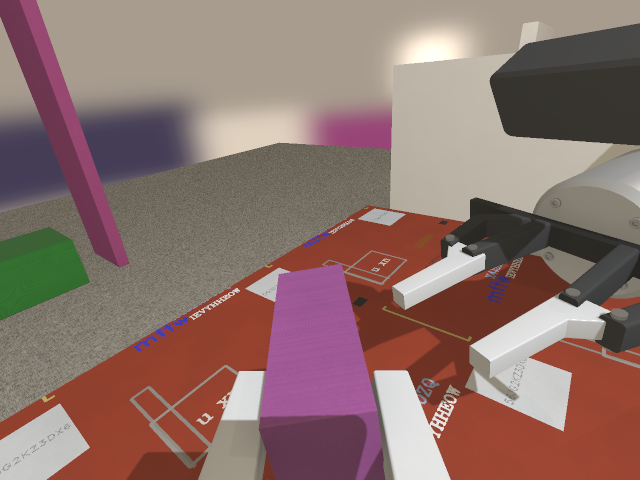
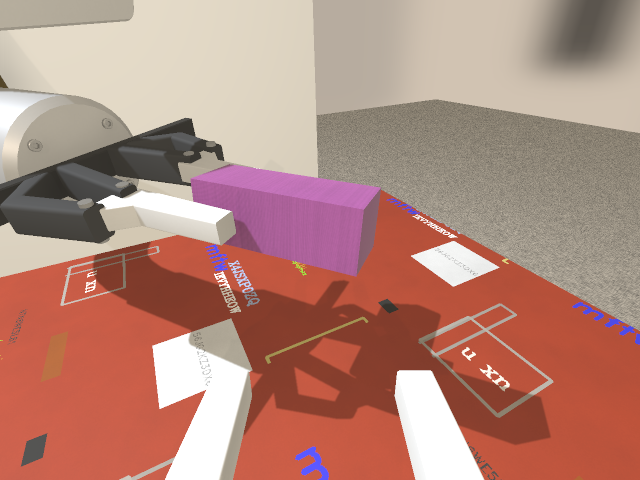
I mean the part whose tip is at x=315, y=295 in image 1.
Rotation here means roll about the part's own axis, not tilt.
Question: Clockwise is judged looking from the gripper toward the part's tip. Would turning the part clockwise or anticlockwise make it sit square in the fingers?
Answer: clockwise
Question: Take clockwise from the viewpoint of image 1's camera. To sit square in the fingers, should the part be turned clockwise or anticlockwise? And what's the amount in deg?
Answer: 9° clockwise
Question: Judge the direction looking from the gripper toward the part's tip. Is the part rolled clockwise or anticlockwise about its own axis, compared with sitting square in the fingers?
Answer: anticlockwise
